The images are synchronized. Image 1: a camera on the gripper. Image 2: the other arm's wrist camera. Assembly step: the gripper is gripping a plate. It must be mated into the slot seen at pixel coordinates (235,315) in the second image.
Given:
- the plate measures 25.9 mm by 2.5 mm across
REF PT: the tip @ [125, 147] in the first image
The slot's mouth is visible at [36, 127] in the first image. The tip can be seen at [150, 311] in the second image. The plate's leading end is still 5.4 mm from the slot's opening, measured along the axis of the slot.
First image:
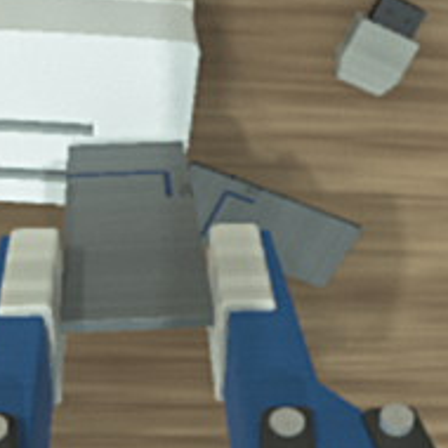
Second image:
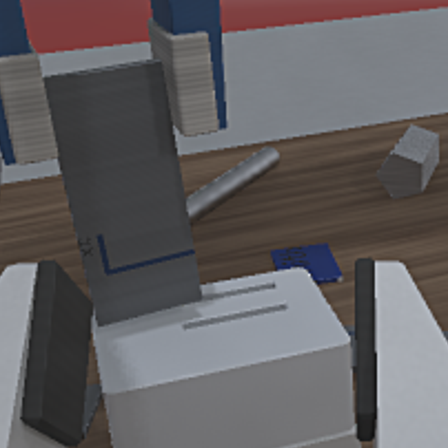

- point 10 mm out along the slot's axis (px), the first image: [32, 149]
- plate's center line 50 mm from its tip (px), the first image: [135, 284]
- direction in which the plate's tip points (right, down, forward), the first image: [-0.04, -0.62, 0.78]
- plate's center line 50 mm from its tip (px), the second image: [111, 118]
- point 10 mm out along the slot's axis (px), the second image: [231, 281]
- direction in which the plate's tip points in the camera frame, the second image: [0.05, 0.88, 0.48]
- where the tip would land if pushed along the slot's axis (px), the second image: [153, 330]
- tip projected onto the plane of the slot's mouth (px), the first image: [125, 135]
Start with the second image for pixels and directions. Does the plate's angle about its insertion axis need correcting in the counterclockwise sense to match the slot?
No.
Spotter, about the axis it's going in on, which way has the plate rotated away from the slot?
Counterclockwise
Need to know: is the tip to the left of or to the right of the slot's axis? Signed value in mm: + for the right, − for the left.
-20
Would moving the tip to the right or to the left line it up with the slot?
right
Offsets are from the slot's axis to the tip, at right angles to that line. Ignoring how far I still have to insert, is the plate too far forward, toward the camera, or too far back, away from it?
It's too far forward.
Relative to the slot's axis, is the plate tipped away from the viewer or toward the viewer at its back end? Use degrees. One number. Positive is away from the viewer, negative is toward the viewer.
0
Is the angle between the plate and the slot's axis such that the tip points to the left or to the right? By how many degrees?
right, 2°
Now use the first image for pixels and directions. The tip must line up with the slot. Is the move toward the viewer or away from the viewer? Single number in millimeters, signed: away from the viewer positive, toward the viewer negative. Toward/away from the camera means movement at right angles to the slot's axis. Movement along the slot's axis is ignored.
0
